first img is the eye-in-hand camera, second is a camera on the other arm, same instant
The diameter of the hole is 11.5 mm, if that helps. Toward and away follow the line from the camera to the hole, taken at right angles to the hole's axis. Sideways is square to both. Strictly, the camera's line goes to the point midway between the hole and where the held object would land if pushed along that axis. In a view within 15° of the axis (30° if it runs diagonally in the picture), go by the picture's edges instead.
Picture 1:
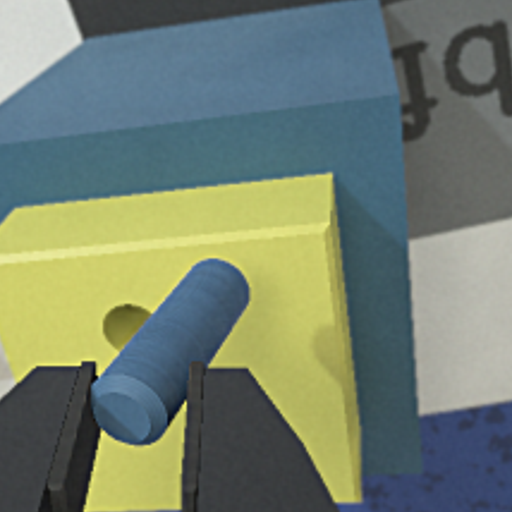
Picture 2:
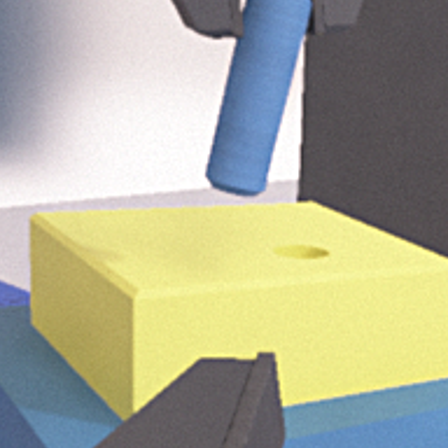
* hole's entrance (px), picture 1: (131, 330)
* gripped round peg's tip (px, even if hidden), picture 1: (221, 284)
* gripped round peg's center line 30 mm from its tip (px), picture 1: (142, 391)
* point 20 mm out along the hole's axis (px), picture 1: (104, 392)
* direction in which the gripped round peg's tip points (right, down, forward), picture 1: [0.31, -0.47, 0.83]
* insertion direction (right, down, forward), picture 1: [0.11, -0.50, 0.86]
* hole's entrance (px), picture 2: (301, 251)
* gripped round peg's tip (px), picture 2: (232, 191)
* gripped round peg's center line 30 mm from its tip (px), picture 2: (274, 19)
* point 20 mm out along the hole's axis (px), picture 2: (306, 153)
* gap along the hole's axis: 16.3 mm
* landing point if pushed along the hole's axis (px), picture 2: (229, 282)
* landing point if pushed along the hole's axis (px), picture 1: (233, 240)
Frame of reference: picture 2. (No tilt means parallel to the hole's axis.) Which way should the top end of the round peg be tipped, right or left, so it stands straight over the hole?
It should be tipped left.
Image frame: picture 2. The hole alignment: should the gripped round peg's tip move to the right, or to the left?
right
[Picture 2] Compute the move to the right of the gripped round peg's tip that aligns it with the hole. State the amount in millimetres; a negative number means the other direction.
12.9
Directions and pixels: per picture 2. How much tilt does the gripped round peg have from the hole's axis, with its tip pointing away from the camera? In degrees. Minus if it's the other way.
-3.1
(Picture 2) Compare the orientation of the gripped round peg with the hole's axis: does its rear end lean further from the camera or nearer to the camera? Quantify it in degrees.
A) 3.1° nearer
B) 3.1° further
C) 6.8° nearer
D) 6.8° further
B
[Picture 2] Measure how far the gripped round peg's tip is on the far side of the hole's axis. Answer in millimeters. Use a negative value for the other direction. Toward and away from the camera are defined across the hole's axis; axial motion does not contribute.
-24.7
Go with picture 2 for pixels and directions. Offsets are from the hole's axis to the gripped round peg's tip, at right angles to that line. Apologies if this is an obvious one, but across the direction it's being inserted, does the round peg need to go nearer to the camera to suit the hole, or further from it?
further
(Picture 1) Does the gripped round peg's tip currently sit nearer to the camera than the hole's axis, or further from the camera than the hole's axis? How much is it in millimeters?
nearer, 25.3 mm
